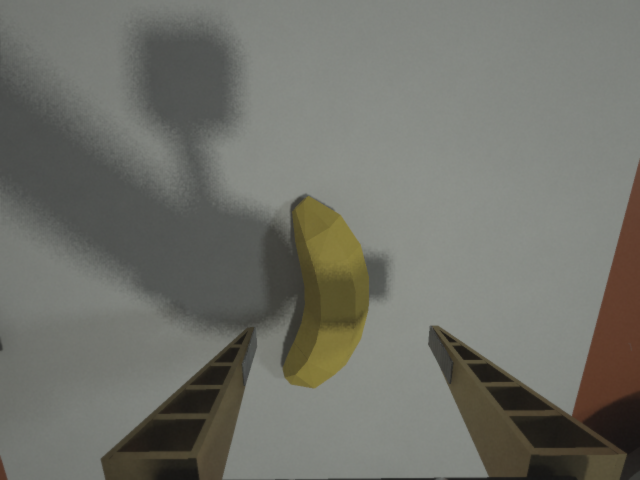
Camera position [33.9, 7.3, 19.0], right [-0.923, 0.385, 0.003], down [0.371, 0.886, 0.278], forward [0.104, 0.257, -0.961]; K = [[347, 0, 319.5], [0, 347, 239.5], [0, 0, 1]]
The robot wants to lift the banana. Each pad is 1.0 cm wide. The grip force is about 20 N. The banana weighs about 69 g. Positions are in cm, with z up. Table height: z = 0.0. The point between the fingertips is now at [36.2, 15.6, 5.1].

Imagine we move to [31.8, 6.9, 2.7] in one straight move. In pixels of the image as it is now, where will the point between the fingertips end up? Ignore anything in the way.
[359, 113]

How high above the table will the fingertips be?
2.7 cm

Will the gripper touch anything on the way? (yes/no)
no
